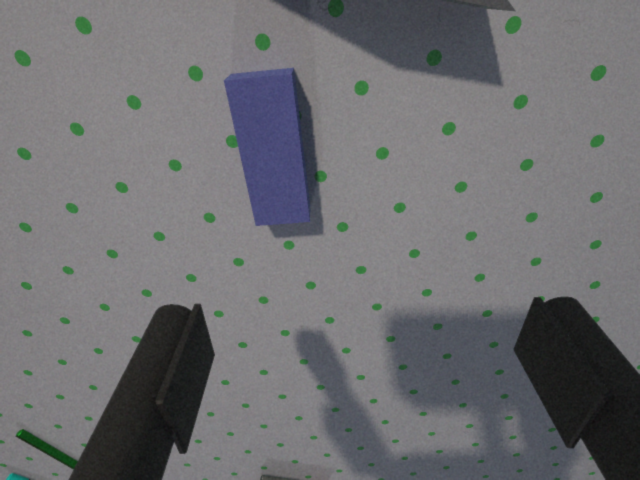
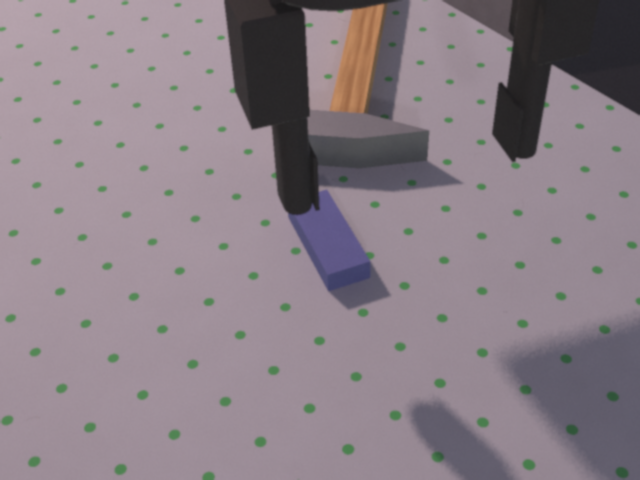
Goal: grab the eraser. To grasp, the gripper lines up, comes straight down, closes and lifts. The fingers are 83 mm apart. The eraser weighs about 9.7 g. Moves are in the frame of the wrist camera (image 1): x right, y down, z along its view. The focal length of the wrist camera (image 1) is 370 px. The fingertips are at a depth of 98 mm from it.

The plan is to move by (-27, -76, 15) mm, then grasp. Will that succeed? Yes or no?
Yes

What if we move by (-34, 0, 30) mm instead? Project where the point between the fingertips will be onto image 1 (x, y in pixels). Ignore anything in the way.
(256, 306)
